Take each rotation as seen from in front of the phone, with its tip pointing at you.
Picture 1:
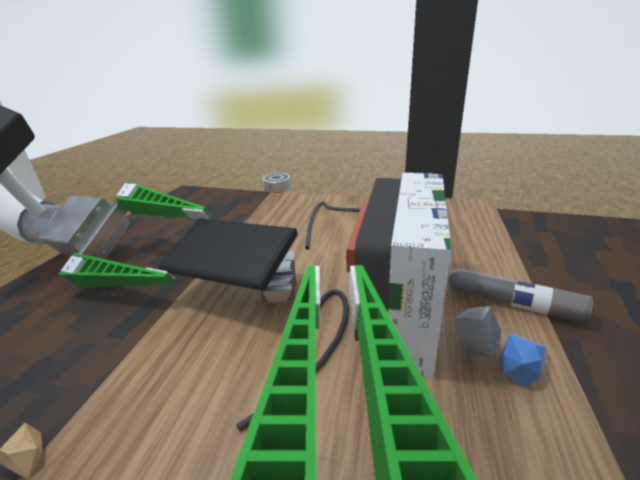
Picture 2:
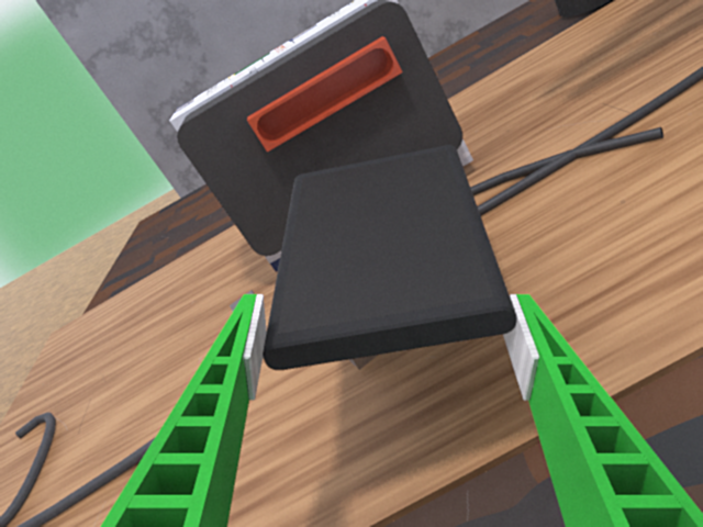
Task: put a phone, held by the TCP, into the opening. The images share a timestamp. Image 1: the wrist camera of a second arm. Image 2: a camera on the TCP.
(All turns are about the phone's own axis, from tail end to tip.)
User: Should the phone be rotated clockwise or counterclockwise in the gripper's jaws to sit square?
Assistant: counterclockwise
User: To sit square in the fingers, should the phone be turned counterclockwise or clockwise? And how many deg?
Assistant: 12 deg counterclockwise
